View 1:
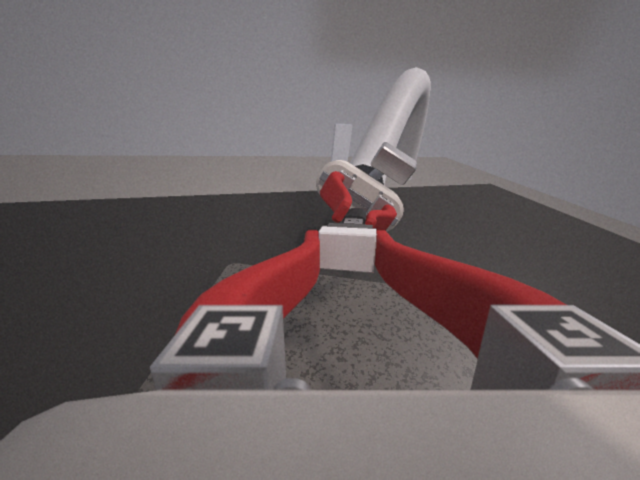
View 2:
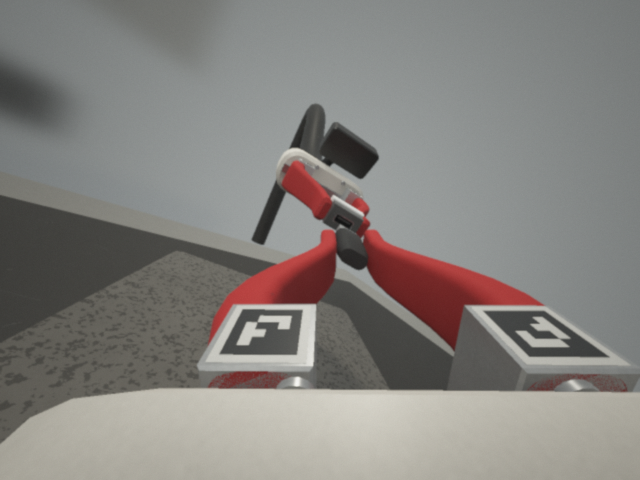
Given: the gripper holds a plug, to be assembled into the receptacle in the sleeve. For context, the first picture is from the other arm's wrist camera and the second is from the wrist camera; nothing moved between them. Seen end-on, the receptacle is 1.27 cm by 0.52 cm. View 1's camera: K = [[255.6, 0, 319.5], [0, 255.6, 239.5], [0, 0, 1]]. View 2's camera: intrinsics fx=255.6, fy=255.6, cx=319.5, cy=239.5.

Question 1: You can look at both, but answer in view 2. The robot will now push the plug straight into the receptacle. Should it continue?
Yes. It's lined up and straight, so guide it straight in.
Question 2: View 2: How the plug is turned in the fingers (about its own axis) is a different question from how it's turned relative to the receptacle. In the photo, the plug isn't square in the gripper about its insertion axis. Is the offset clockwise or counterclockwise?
Clockwise
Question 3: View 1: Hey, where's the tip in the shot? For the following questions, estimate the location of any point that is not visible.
(352, 226)
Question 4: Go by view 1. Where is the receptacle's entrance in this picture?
(349, 237)
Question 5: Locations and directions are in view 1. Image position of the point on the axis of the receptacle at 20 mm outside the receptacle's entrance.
(352, 228)
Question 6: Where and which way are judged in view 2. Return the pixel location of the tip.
(346, 232)
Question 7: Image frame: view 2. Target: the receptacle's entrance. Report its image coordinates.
(343, 221)
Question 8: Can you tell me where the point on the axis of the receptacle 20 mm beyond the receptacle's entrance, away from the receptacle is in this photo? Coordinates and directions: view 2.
(345, 230)
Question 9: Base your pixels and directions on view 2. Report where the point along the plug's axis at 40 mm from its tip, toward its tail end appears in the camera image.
(353, 257)
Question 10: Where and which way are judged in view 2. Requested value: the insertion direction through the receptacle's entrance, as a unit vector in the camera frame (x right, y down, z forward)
[0.02, -0.32, 0.95]
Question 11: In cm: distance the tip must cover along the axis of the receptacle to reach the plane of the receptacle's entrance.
2.51 cm
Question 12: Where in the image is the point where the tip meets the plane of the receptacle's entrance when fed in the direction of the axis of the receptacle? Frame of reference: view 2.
(343, 221)
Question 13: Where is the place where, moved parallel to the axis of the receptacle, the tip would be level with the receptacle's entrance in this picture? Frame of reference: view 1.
(349, 237)
